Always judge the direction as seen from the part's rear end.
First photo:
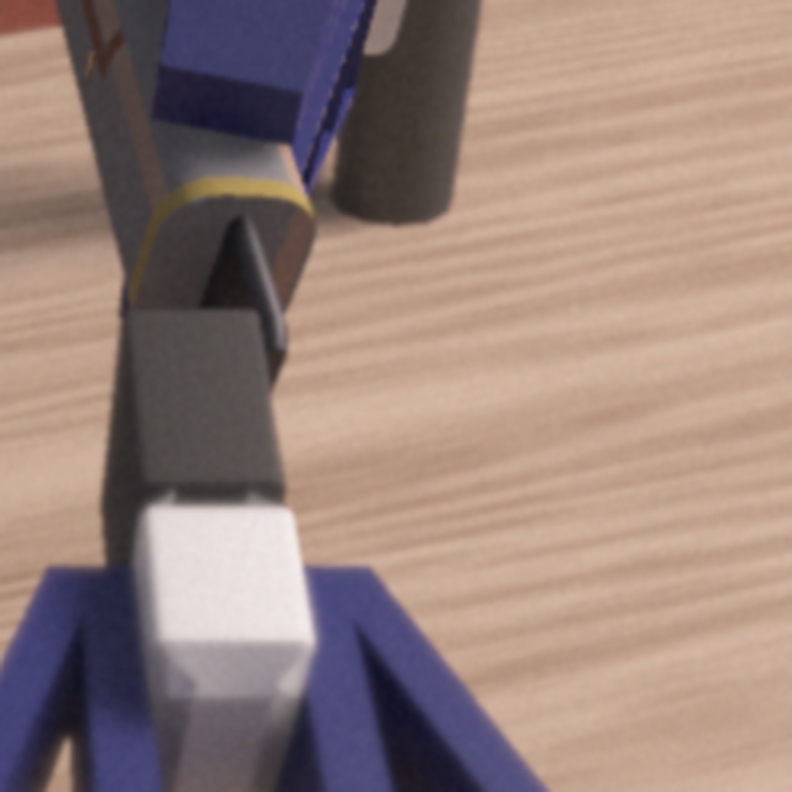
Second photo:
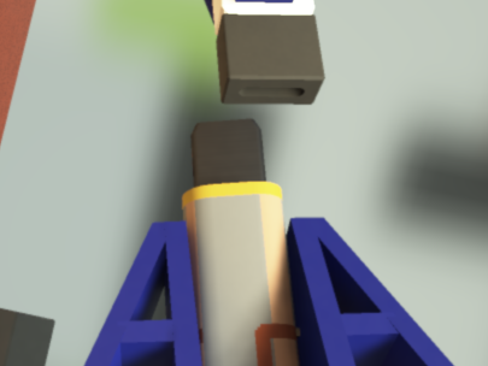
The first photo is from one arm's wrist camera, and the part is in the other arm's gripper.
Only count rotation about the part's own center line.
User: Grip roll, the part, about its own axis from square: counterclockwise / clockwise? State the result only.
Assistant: counterclockwise
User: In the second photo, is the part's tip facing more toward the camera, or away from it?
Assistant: away
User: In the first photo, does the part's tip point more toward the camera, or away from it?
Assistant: toward
